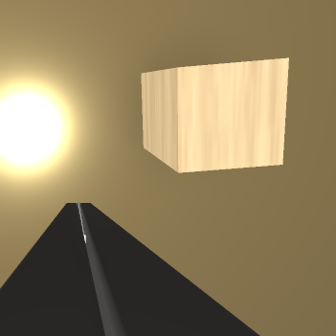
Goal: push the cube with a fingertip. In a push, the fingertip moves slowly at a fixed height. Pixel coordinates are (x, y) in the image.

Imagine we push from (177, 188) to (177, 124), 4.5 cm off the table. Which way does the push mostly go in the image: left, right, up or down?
up

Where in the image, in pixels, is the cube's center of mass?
(201, 112)

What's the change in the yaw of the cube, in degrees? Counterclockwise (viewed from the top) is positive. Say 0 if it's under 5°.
-27
